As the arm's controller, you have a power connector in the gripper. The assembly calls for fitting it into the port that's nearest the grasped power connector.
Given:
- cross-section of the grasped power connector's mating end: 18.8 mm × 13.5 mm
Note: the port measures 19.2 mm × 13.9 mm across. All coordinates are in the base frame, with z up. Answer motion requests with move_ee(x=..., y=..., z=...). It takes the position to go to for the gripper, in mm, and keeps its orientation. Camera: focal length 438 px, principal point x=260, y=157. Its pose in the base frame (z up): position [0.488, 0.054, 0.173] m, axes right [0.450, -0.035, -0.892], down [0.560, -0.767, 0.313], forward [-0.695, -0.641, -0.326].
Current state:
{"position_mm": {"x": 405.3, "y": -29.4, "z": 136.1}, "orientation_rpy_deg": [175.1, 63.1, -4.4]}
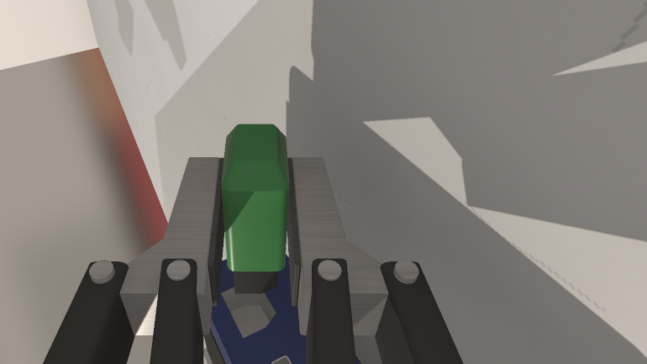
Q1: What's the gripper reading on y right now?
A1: -29.4 mm

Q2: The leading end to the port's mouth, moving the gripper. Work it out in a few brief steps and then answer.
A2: Now at {"x": 405.3, "y": -29.4, "z": 136.1}
Move by {"x": 0.9, "y": -17.6, "z": 4.0}
x: 405.3 + 0.9 = 406.2
y: -29.4 - 17.6 = -47.0
z: 136.1 + 4.0 = 140.1
So: move_ee(x=406.2, y=-47.0, z=140.1)
